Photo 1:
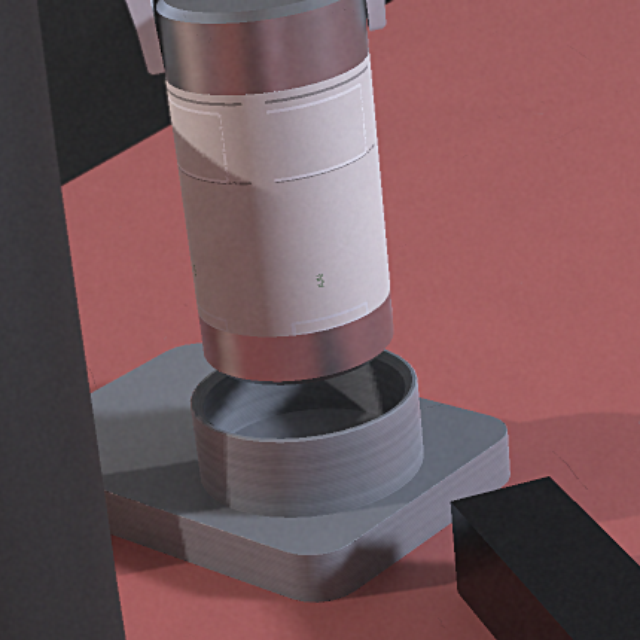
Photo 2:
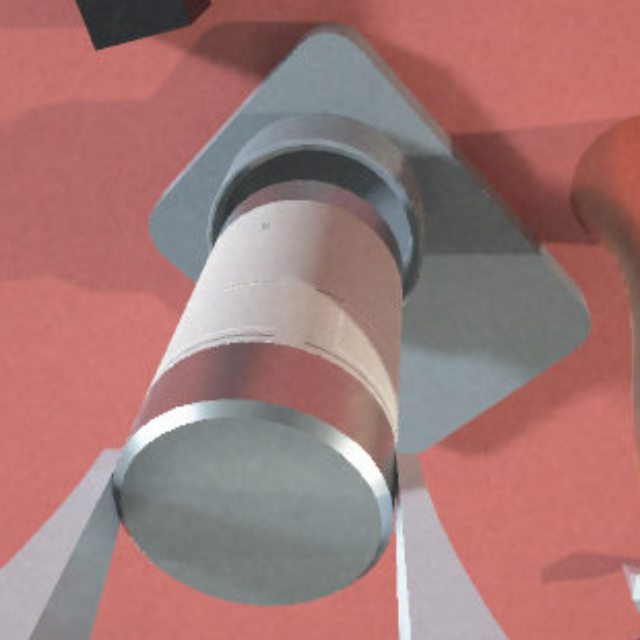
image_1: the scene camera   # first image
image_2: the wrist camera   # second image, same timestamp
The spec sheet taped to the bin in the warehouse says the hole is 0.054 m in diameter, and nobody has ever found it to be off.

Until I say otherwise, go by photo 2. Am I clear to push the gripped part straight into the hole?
Yes. It's lined up and straight, so guide it straight in.
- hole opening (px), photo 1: (302, 388)
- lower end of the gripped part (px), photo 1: (298, 347)
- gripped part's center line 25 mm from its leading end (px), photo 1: (288, 258)
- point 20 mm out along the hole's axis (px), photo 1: (294, 319)
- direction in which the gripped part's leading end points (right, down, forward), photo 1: [0.14, 0.86, 0.49]
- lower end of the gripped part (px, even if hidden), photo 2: (309, 270)
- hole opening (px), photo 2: (314, 250)
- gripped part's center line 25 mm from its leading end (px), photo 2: (298, 317)
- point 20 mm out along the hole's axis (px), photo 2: (307, 284)
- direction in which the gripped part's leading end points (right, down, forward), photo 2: [0.08, -0.65, 0.76]
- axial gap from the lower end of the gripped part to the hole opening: 12.1 mm
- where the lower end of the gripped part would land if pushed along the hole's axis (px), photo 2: (314, 250)
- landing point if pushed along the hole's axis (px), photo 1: (303, 388)
